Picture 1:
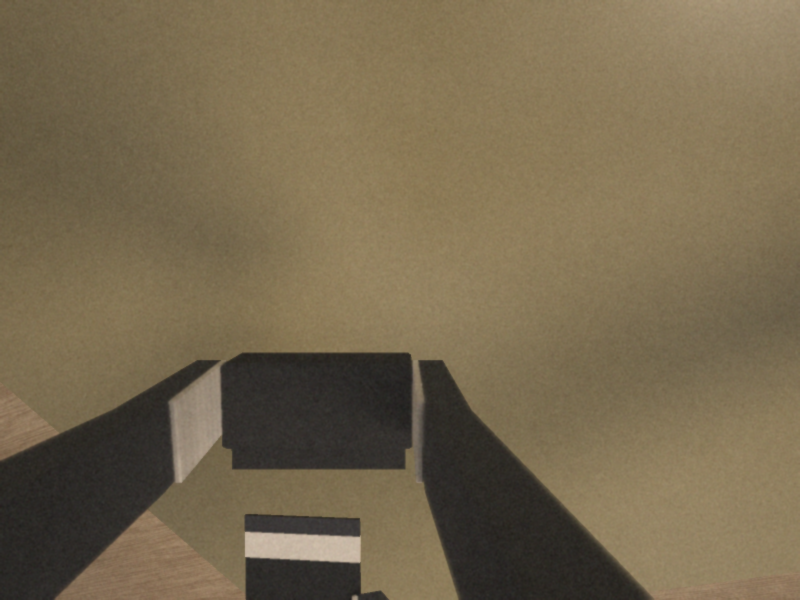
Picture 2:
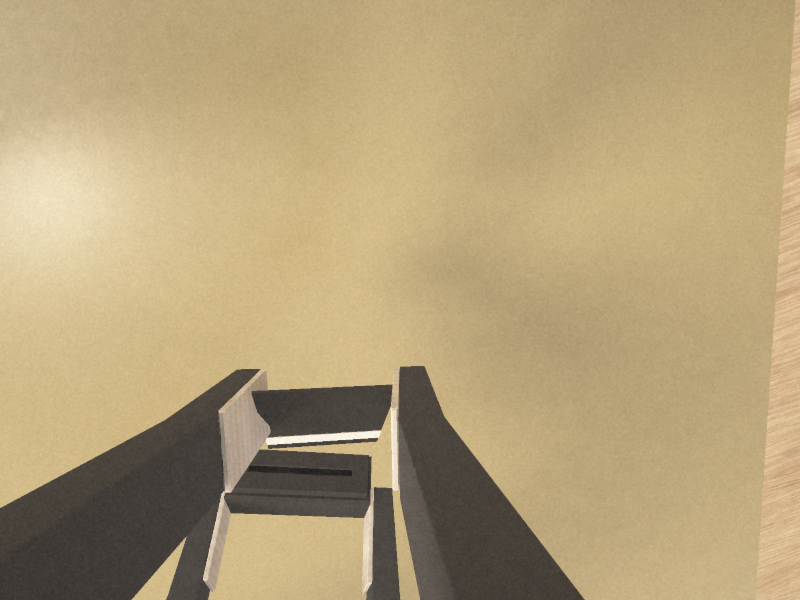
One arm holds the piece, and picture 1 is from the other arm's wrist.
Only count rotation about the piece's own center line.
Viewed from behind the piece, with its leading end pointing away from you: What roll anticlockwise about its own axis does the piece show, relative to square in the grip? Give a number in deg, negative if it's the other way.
6
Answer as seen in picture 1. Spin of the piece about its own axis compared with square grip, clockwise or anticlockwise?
Clockwise
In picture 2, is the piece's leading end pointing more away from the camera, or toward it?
Away
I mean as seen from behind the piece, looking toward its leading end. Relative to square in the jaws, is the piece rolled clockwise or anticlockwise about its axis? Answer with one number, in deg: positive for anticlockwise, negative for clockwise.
6
